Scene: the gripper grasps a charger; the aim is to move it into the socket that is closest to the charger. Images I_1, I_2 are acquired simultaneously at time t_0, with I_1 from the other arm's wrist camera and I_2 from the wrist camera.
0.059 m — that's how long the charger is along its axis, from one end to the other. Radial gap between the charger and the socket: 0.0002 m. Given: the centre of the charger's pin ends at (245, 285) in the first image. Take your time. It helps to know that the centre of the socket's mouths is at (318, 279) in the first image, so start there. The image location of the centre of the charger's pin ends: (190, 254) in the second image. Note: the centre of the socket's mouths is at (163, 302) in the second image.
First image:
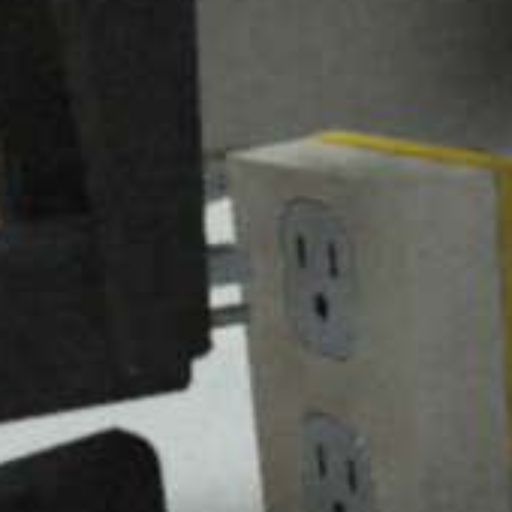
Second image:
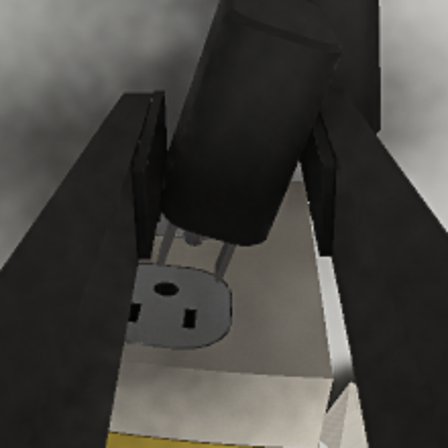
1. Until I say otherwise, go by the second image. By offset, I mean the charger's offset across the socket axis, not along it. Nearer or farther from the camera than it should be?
nearer
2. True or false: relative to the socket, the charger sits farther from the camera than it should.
False
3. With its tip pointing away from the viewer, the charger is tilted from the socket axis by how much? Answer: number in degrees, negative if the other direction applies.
+0.4
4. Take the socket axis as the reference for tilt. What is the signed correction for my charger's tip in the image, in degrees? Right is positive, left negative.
13.5°
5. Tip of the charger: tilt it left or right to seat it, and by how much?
Right by 13.5°
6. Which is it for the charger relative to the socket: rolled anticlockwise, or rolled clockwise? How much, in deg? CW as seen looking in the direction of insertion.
Anticlockwise, 1.4°
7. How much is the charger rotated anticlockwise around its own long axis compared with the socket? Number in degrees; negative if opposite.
+1.4
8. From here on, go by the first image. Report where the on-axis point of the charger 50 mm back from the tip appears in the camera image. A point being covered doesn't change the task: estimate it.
(7, 324)
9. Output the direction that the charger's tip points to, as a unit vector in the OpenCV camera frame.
[0.96, -0.19, 0.23]
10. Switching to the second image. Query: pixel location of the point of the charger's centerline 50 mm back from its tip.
(267, 49)
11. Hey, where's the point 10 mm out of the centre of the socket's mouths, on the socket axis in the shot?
(166, 267)
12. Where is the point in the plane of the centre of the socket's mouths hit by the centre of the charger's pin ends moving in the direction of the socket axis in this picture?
(185, 307)
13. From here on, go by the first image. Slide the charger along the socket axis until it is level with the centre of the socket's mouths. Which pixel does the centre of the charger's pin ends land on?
(306, 271)
